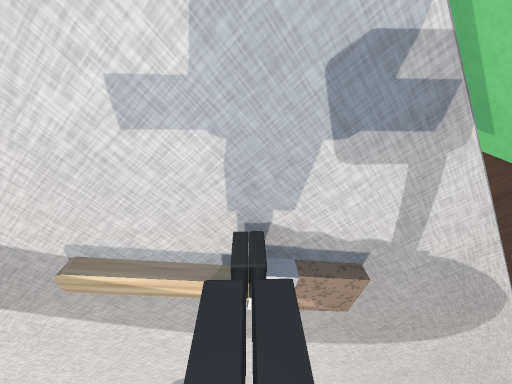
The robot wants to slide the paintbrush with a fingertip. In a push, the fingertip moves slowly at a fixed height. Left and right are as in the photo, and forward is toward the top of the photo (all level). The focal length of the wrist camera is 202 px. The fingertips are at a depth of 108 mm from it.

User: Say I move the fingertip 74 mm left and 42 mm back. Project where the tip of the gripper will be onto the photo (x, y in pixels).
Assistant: (135, 296)

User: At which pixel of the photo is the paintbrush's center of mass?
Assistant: (242, 283)

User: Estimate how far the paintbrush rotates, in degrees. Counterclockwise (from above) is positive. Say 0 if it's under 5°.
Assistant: 19
